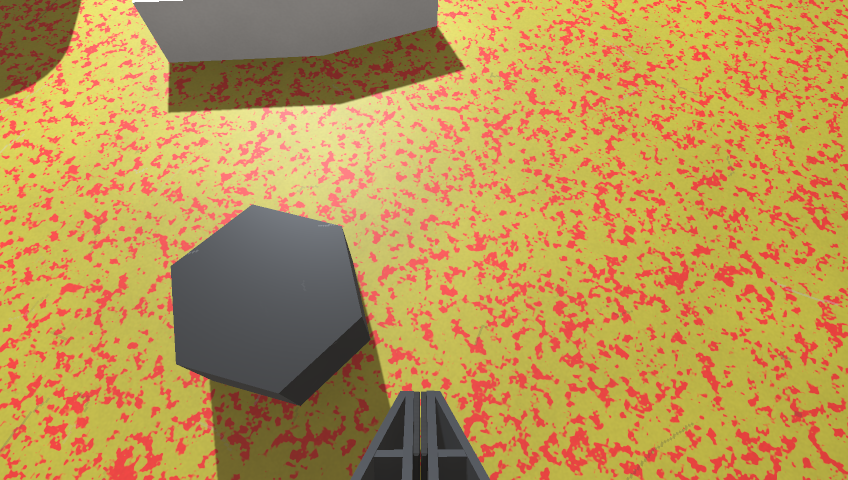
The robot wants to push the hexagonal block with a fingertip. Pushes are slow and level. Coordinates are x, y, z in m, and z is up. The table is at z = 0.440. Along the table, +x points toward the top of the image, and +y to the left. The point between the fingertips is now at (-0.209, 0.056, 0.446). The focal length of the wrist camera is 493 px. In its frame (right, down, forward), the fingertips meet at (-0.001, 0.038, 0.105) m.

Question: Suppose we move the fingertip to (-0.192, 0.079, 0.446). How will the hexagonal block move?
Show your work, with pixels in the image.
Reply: The push goes from (420, 417) to (318, 338).
In the image, it goes mostly left.
The center of mass is at (276, 305). Projected to the push's height, it's at (280, 309).
The push's line passes through the center of mass.
Pushing left, through the center of mass, slides it with almost no turn.
Answer: It slides along with almost no turn.
